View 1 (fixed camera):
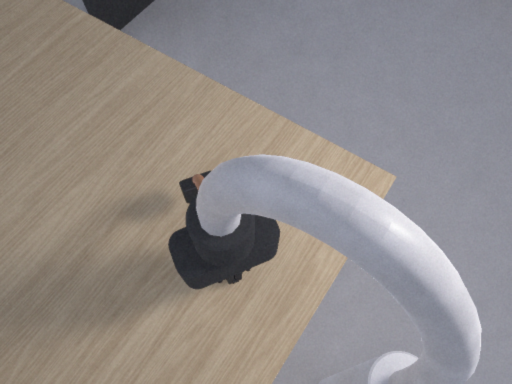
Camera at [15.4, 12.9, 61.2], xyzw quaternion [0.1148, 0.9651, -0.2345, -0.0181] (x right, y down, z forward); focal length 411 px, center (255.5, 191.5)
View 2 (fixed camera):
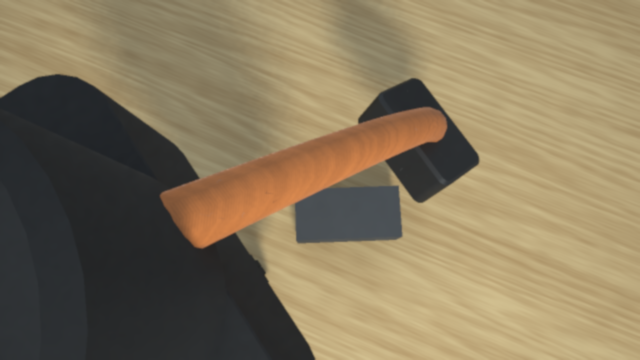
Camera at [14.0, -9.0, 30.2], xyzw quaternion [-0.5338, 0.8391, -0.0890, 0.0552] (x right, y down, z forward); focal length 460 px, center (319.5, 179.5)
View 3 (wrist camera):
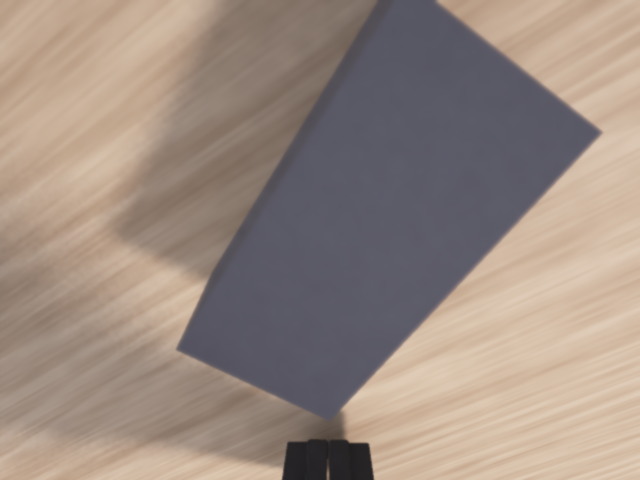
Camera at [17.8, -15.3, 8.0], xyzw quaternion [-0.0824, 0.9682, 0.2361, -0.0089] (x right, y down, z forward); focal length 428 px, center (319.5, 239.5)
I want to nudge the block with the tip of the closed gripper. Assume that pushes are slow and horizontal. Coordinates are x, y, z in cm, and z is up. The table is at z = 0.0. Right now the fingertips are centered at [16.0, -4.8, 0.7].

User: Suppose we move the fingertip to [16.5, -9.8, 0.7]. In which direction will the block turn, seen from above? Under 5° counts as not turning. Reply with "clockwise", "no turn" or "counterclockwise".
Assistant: no turn
